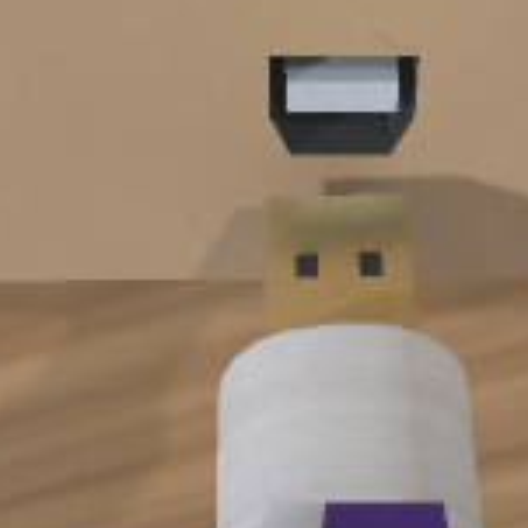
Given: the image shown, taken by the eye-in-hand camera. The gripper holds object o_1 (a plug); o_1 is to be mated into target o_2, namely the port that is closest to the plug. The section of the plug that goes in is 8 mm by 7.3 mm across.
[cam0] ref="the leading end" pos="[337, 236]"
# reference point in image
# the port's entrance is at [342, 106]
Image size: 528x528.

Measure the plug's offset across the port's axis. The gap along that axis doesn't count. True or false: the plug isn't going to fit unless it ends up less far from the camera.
True

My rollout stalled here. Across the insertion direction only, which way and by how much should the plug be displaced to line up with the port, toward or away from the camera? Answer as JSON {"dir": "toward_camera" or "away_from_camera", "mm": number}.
{"dir": "toward_camera", "mm": 8}

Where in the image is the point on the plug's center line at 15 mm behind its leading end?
[345, 440]

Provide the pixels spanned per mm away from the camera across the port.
13.1

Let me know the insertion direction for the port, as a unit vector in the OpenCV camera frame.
[-0.05, -0.73, 0.68]

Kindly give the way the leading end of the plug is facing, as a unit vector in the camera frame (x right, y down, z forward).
[-0.05, -0.73, 0.68]

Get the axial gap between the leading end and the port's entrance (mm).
3 mm

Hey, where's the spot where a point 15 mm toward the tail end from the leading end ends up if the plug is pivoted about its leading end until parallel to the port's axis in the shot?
[345, 440]

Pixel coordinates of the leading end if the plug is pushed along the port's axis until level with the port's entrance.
[335, 203]

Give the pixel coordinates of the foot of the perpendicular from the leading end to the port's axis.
[344, 139]
